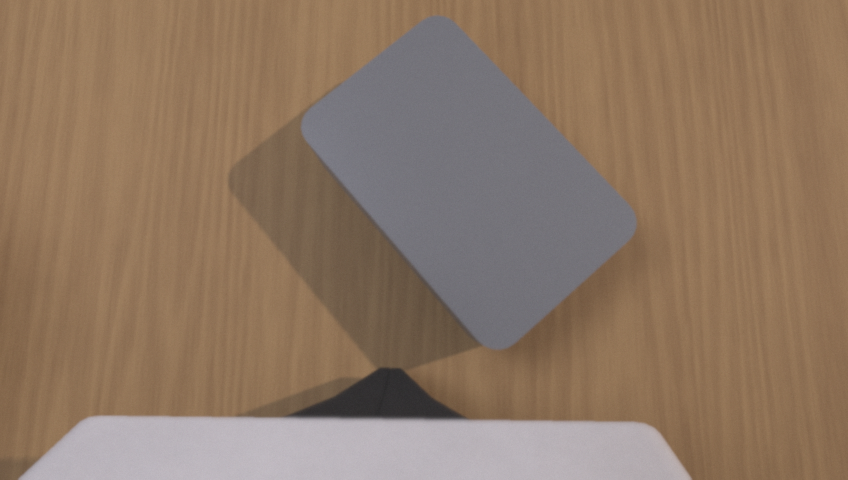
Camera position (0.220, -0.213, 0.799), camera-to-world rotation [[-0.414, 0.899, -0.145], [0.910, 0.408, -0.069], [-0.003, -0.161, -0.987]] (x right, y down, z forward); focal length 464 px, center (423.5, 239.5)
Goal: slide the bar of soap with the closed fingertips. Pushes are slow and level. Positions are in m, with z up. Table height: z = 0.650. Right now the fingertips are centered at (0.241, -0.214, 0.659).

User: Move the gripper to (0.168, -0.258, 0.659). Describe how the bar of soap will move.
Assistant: It slides, and turns clockwise by about 25° (seen from above).
